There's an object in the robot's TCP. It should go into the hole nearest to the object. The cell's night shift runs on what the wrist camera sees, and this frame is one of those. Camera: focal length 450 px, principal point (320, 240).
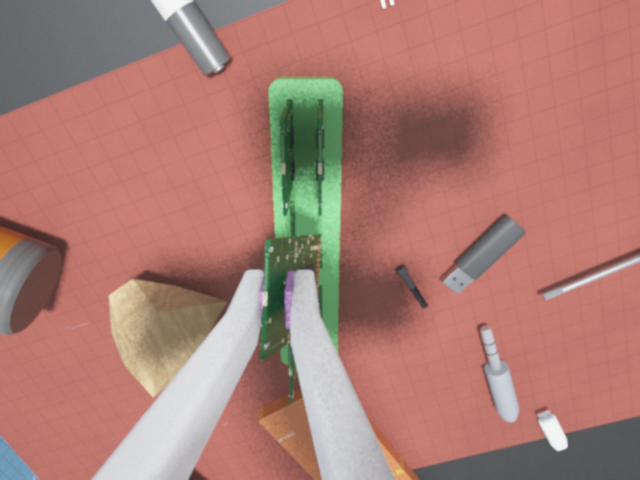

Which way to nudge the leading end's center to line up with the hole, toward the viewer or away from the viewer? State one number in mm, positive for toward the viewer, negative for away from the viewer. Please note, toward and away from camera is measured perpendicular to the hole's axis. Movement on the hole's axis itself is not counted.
-1.5
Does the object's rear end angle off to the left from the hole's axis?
Yes
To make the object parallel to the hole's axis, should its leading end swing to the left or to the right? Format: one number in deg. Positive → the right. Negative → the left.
-17
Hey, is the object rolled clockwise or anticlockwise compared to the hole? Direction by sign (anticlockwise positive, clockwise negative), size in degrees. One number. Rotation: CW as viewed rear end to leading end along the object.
0
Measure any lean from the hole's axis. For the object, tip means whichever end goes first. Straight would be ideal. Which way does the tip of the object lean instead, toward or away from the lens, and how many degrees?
Away from the lens, 22°
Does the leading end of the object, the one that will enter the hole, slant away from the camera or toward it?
away
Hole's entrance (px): (320, 235)
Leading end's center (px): (317, 278)
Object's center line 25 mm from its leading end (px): (296, 287)
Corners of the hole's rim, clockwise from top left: (317, 200), (322, 200), (322, 268), (317, 268)
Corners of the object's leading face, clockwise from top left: (317, 233), (321, 233), (316, 322), (312, 322)
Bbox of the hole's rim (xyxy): [317, 200, 322, 268]
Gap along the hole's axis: 45.5 mm
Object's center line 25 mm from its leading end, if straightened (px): (316, 313)
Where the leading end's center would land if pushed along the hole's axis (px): (317, 233)
